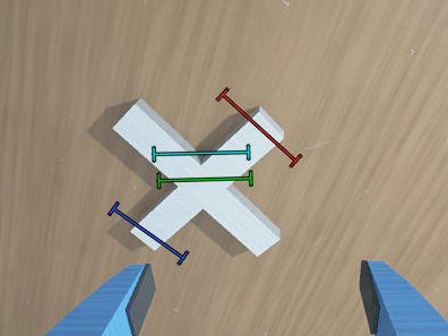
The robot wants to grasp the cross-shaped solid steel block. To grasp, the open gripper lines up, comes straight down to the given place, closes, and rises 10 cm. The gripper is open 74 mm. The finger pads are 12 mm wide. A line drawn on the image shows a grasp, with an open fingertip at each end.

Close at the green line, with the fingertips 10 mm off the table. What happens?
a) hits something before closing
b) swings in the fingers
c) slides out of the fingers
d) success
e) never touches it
d
